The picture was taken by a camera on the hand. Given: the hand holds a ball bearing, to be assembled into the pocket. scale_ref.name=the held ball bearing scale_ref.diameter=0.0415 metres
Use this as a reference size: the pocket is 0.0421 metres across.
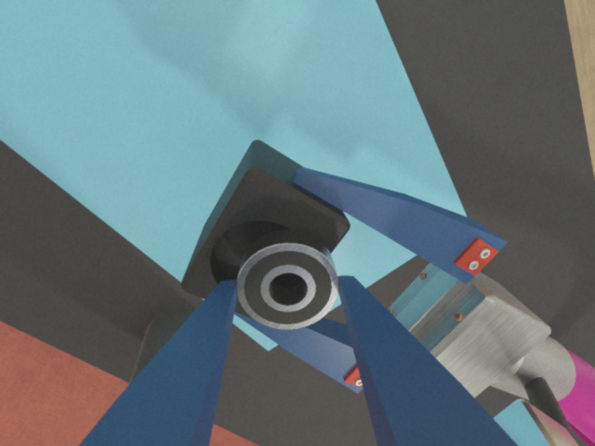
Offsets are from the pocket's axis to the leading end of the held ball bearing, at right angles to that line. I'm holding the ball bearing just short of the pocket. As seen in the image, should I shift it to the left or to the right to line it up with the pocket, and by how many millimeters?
To the left, 11.9 mm
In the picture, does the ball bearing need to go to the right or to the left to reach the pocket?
It needs to go to the left.
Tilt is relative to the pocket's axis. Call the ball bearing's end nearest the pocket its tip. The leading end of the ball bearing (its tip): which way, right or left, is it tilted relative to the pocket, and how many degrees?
Right, 3°
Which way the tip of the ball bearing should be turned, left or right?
It should be turned to the left.
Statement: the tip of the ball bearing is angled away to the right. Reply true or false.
true
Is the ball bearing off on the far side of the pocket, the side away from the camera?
Yes
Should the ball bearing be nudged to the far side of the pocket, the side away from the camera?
No
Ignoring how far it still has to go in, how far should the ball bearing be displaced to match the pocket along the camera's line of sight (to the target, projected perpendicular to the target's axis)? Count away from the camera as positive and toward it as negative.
-4.0 mm
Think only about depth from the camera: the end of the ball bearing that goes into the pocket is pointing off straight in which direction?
Away from the camera
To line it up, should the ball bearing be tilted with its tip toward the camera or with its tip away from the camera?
Tilt it 3° with its tip toward the camera.
